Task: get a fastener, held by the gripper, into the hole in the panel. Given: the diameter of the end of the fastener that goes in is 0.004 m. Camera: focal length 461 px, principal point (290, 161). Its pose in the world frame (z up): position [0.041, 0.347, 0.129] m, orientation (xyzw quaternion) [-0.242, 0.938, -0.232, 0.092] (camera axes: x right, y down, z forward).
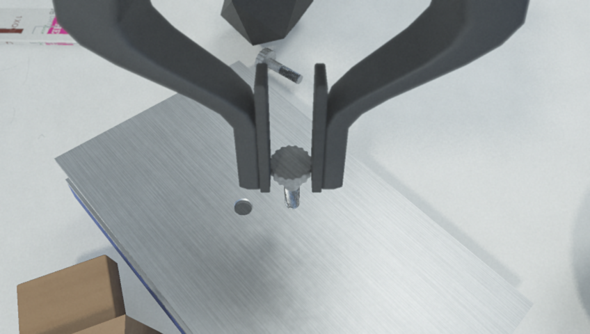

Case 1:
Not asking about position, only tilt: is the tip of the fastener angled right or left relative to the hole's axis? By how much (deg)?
Right, 6 degrees

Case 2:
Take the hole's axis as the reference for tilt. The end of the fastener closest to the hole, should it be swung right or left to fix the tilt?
It should be swung left.

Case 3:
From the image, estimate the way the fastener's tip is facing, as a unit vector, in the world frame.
[-0.02, 0.11, -0.99]

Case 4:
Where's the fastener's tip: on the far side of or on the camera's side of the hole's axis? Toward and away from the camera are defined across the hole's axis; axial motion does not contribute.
Camera's side

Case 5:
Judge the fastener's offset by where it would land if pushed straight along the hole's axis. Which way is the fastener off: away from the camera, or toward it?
toward
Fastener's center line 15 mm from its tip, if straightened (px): (298, 169)

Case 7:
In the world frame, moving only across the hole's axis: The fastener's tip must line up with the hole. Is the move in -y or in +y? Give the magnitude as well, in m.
+y, 0.0017 m
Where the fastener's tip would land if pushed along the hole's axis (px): (288, 225)
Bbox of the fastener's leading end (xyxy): [284, 196, 300, 209]
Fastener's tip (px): (292, 202)

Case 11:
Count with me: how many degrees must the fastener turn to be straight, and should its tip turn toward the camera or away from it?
3 degrees, toward the camera.

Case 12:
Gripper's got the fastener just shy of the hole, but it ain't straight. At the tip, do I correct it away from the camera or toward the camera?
Toward

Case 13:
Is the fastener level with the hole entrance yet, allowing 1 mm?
No
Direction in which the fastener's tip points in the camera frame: [0.02, 0.57, 0.82]

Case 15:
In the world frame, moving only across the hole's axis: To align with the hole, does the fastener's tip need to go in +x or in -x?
+x

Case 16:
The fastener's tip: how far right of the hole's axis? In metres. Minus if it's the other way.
0.0132

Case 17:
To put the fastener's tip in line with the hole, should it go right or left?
Left

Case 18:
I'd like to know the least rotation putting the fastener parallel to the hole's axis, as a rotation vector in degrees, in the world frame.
[5, -4, -1]
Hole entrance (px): (243, 206)
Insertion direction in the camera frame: [-0.09, 0.60, 0.80]
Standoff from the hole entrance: 0.0119 m

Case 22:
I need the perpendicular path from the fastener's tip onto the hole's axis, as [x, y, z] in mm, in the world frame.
[13.9, 1.7, 1.2]
